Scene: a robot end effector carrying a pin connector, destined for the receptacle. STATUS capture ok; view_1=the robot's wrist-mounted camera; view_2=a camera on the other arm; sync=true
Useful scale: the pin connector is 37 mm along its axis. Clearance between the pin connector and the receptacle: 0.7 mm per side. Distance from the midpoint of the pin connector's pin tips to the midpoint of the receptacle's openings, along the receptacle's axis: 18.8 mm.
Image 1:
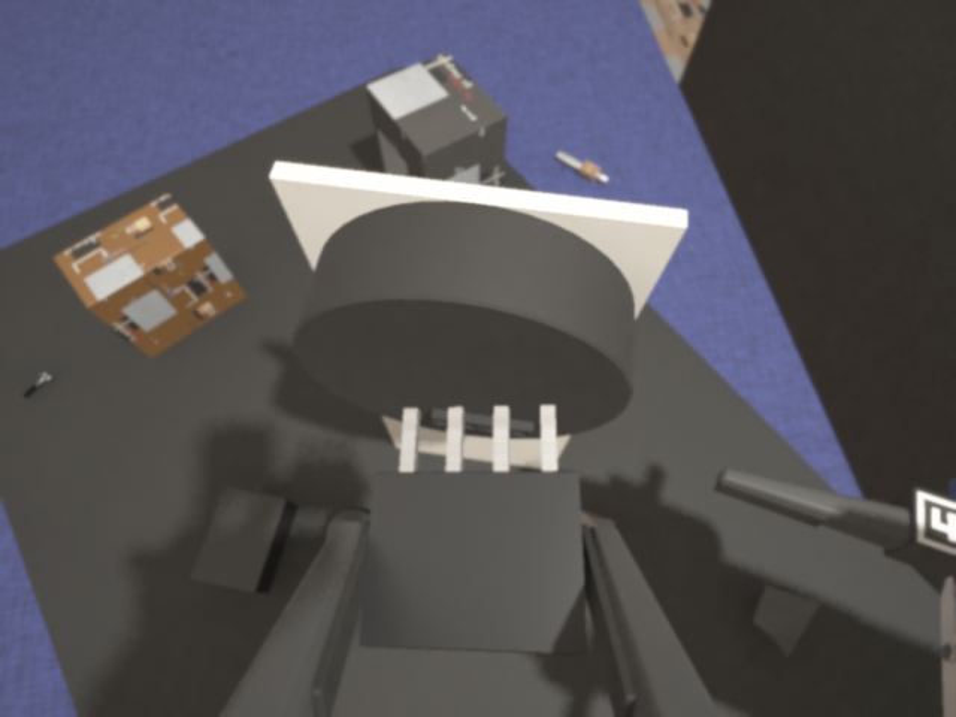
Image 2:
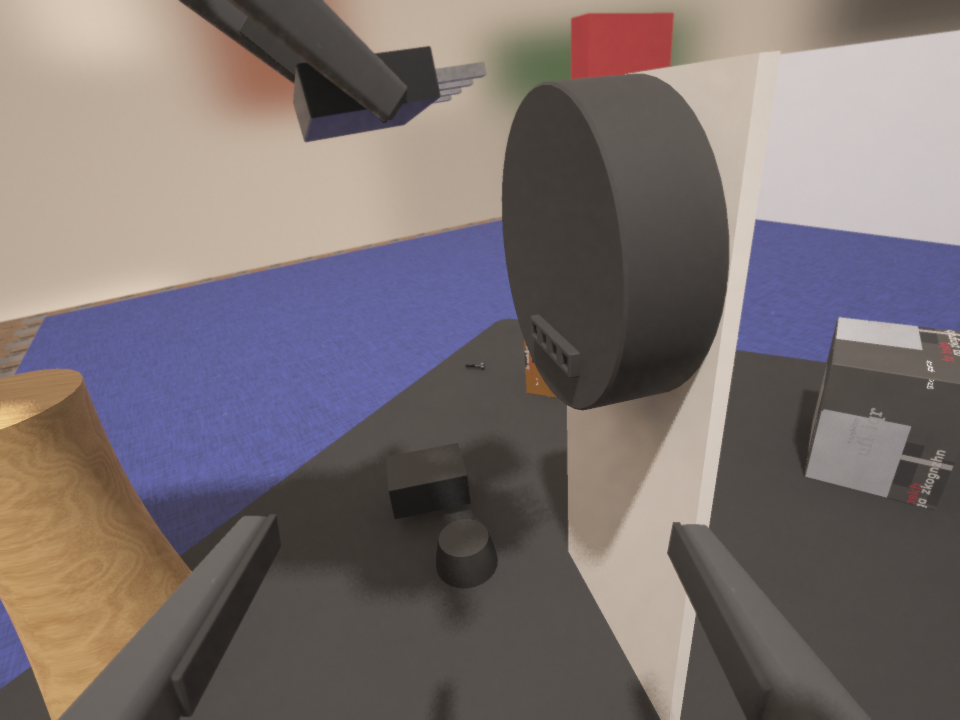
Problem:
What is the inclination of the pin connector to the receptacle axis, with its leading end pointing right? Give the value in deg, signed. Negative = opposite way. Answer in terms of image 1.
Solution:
-7

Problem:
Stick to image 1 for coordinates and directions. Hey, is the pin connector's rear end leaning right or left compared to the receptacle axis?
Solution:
Right

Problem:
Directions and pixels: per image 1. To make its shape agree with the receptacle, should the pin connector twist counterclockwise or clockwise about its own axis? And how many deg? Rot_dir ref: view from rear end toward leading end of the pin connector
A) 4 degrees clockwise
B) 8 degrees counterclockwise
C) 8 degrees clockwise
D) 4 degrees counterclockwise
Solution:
C

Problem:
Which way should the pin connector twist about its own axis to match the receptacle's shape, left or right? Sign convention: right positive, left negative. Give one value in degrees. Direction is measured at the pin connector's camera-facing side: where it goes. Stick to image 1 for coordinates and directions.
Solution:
8

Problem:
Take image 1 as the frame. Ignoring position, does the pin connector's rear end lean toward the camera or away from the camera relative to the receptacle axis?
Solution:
Away

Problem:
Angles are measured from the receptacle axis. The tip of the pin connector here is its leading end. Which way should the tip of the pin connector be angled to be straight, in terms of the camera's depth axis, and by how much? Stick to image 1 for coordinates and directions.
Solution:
Away from the camera, 3°

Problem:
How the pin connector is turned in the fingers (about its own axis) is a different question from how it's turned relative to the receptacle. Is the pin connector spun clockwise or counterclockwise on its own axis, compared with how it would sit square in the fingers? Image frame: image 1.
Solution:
Counterclockwise

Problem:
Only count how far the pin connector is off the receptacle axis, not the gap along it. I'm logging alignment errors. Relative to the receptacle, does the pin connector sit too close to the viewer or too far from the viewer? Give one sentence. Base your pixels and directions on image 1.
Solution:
It sits too close to the viewer.
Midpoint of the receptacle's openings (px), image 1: [481, 428]
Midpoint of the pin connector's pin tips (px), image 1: [479, 408]
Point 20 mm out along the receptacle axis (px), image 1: [471, 493]
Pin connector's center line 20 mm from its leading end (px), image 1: [476, 528]
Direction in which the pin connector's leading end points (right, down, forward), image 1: [0.02, -0.93, 0.37]
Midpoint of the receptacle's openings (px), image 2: [548, 344]
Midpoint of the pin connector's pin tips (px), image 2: [464, 83]
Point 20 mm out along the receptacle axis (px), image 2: [483, 357]
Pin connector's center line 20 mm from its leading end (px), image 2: [379, 96]
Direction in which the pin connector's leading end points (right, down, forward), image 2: [0.92, -0.29, 0.27]
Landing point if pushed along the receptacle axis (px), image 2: [542, 76]
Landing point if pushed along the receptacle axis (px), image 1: [493, 316]
